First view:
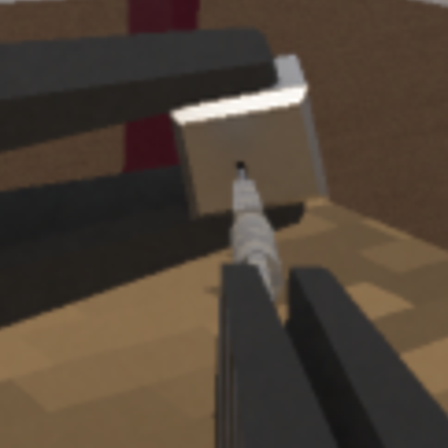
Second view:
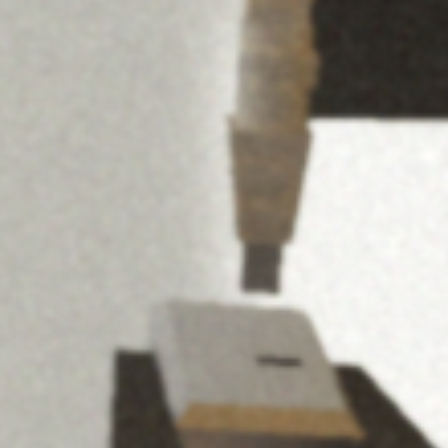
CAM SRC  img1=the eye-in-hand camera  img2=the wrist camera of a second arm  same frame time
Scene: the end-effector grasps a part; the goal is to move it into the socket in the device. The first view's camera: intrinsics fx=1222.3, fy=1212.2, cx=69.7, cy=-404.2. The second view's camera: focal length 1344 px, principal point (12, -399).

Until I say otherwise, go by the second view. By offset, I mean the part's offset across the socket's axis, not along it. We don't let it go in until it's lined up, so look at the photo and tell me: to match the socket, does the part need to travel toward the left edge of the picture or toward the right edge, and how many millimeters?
Toward the right edge, 2.2 mm
